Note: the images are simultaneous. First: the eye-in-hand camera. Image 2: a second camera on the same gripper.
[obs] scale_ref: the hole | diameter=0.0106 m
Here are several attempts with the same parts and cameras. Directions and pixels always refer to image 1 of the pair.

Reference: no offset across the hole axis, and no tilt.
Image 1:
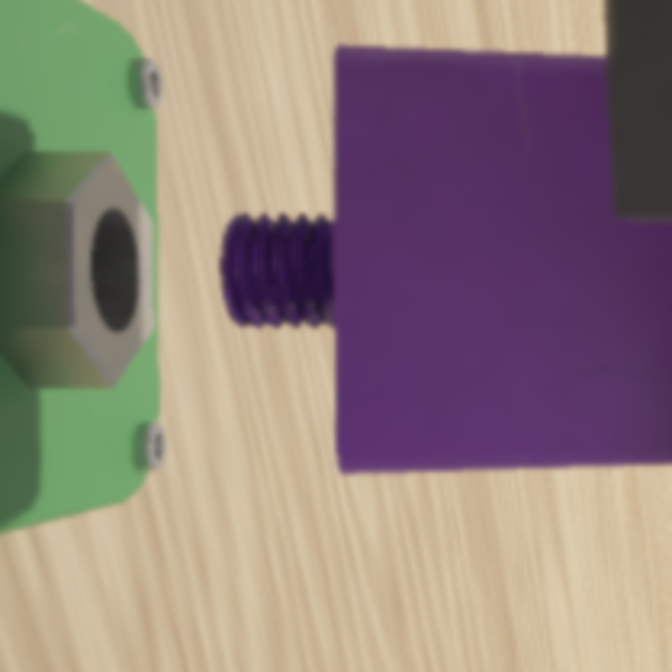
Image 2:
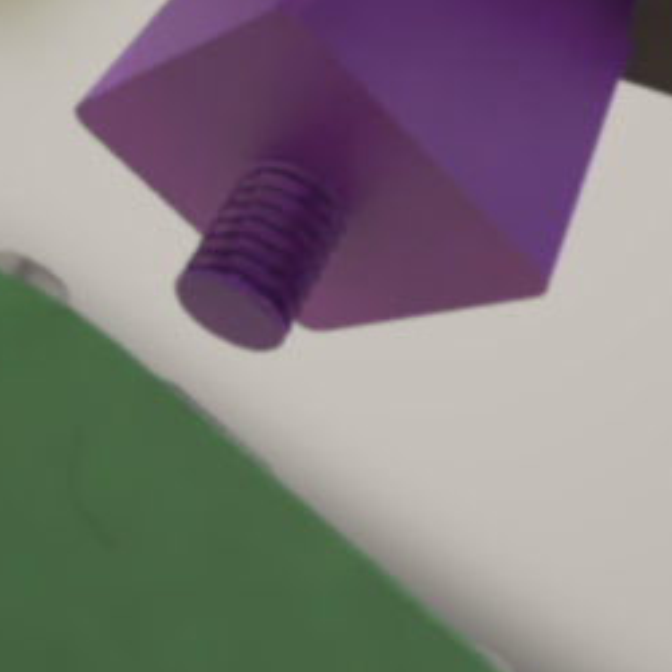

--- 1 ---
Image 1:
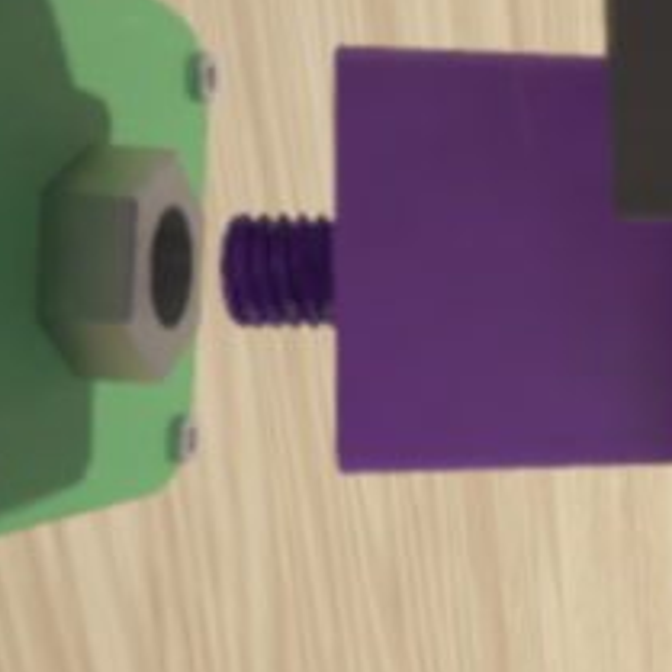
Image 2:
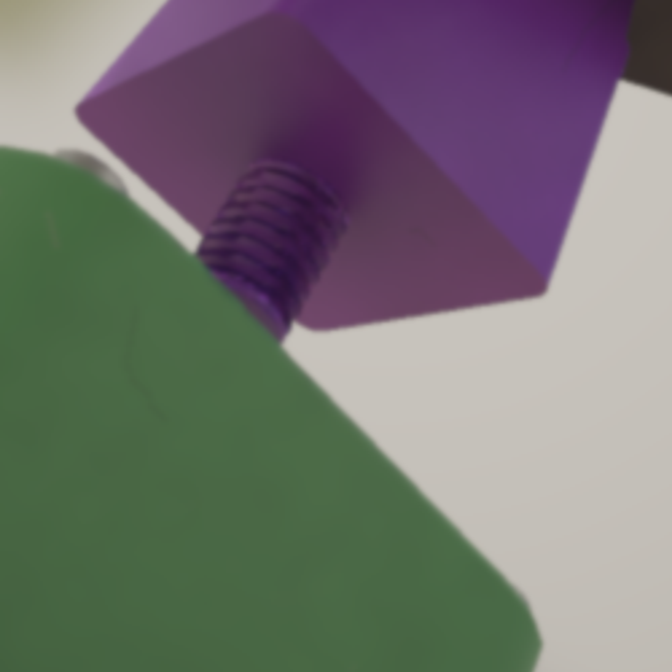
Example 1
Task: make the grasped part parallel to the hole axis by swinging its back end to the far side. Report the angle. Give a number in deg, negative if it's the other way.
+1

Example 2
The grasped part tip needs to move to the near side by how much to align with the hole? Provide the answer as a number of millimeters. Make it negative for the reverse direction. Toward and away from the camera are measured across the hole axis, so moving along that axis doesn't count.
+0.1

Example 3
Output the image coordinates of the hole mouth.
(172, 267)

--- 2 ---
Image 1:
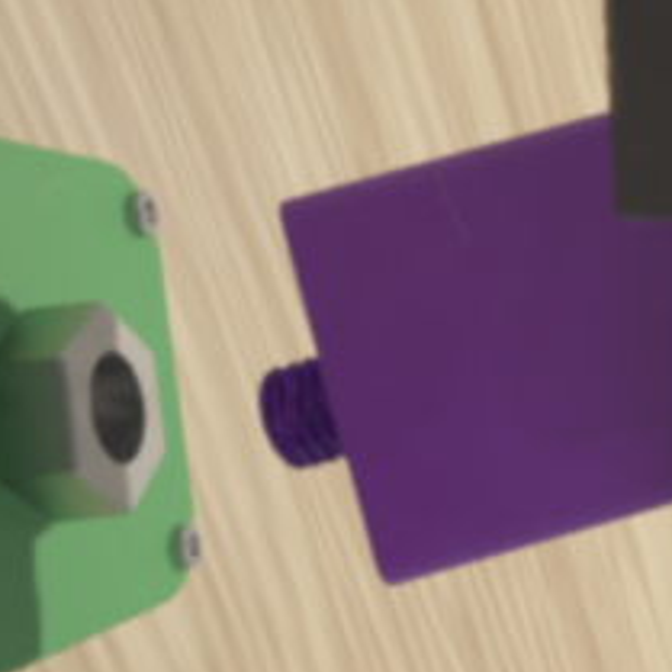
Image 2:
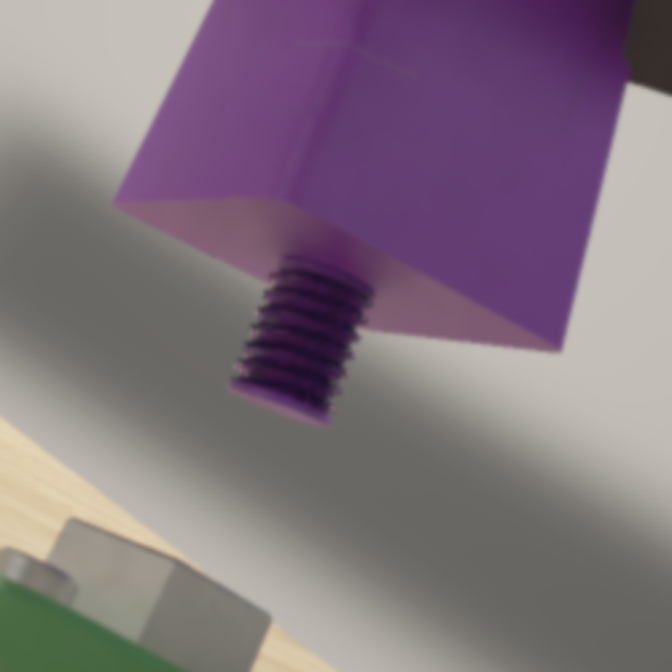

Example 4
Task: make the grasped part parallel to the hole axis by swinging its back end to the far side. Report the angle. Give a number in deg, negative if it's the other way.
+7

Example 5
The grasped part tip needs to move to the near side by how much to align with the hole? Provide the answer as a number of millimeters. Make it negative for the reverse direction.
-0.3

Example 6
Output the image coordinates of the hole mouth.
(118, 407)
